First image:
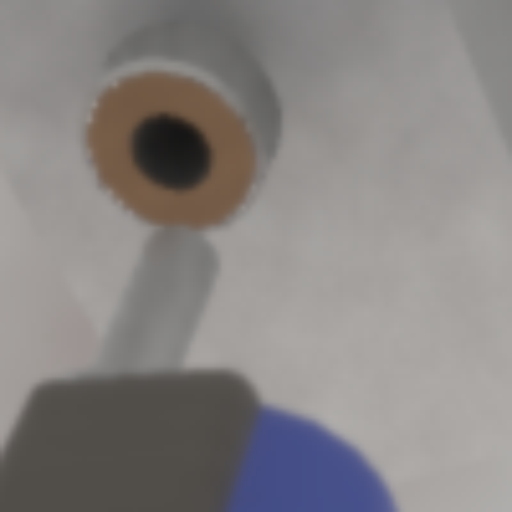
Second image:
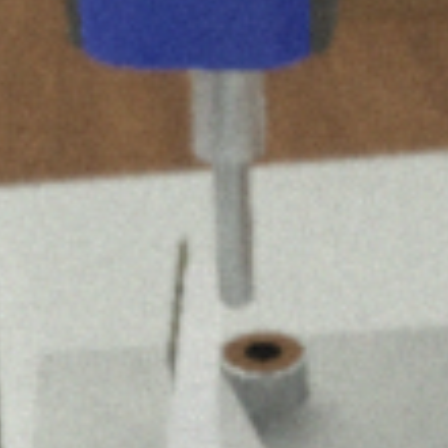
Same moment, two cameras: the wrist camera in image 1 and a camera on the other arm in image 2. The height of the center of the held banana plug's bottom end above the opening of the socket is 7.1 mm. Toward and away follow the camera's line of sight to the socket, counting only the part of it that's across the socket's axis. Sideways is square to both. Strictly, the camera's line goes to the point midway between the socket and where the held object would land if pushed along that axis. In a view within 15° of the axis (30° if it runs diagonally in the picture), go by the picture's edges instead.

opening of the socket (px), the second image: [263, 351]
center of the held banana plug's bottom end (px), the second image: [236, 301]
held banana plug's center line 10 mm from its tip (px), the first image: [143, 350]
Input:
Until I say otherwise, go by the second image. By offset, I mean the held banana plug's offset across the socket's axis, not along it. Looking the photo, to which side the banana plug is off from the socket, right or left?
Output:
Left
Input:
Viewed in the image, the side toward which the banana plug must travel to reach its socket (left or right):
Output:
Right
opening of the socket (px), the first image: [171, 152]
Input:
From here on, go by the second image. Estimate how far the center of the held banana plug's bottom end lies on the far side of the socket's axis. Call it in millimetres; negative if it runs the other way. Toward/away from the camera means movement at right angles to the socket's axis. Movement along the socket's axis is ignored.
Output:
-1
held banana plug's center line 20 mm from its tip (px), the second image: [229, 132]
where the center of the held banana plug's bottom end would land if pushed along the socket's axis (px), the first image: [209, 194]
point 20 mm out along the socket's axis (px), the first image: [86, 336]
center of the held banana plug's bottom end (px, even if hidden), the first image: [183, 254]
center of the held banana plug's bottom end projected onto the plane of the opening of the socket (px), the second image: [239, 357]
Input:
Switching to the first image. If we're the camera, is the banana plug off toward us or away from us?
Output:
away from us
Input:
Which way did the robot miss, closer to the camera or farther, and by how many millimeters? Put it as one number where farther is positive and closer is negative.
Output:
+1 mm
